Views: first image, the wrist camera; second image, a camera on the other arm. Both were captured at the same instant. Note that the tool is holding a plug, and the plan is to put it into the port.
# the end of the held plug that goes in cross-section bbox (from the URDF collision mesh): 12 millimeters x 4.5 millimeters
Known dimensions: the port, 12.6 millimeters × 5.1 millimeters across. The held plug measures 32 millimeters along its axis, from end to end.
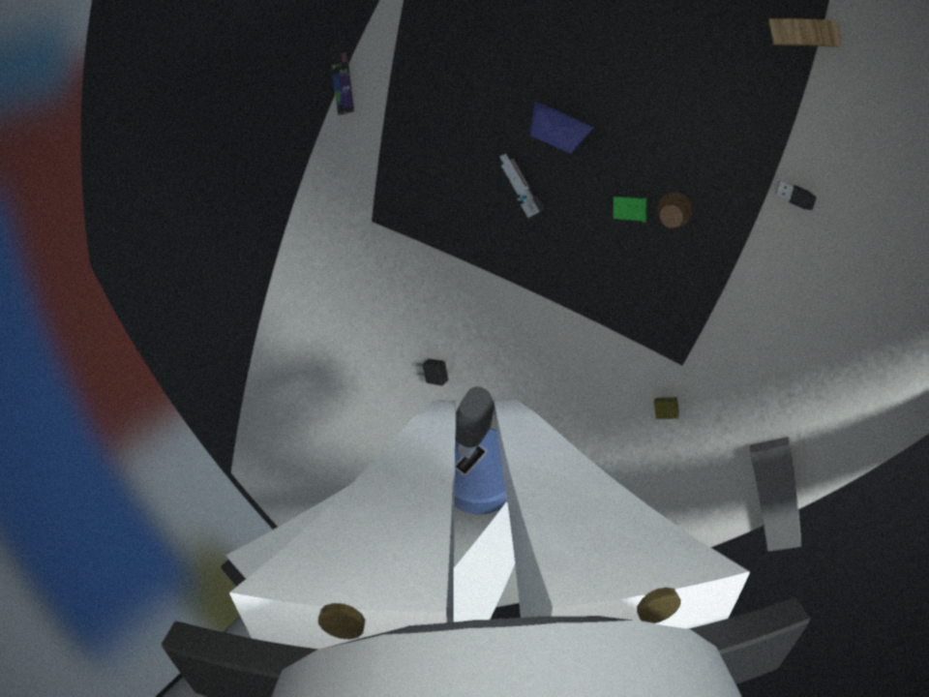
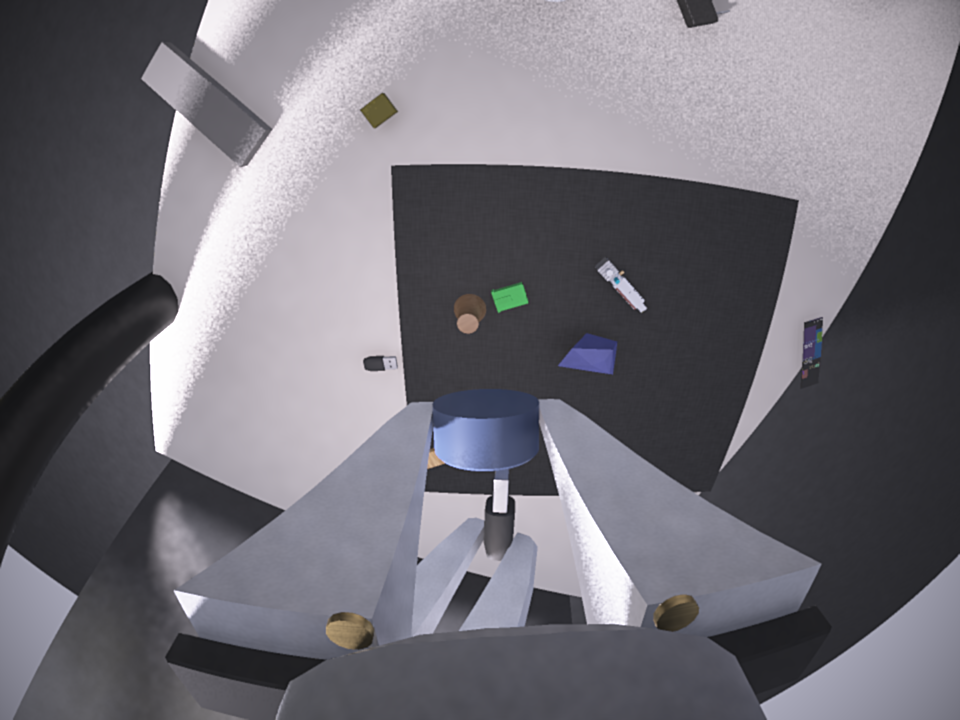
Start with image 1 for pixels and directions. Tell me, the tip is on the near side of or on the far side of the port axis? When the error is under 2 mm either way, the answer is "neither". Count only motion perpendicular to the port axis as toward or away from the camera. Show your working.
Image 1: tip at (471, 443), port at (470, 459)
Image 2: tip at (502, 471), port at (498, 451)
Let g be the gap along the axis, d the offset away from image 1's camera, and s the offset to the right in image 1
s ≈ 0.7 mm
In image 1 it looks 5.8 mm out along the axis: 0.41 g + 0.91 d = 5.8
In image 2 it looks 6.5 mm out along the axis: 0.93 g - 0.31 d - 0.21 s = 6.5
Solving: g = 8.1 mm, d = 2.7 mm
So: Far side

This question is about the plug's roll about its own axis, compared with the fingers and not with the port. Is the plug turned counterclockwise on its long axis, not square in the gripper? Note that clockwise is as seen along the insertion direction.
No

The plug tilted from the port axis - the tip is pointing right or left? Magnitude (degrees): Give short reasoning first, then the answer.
Tip at (471, 443)
30 mm back along its center line: (474, 404)
If it were straight, that would be at (470, 401)
The difference has a component of 4.2 px right
At about 3.19 px/mm, that's 4.2 / 3.19 = 1.3 mm
Its rear end leans asin(1.3 / 30) = 2° that way, so its tip points left
So: Left, 2°

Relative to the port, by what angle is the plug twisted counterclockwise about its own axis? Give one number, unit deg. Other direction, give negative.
10
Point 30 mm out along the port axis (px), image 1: (469, 421)
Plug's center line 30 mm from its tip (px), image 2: (498, 547)
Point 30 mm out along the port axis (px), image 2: (499, 532)
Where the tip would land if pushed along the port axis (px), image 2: (501, 448)
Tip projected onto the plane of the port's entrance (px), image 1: (472, 452)

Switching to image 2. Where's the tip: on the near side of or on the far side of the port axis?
Far side
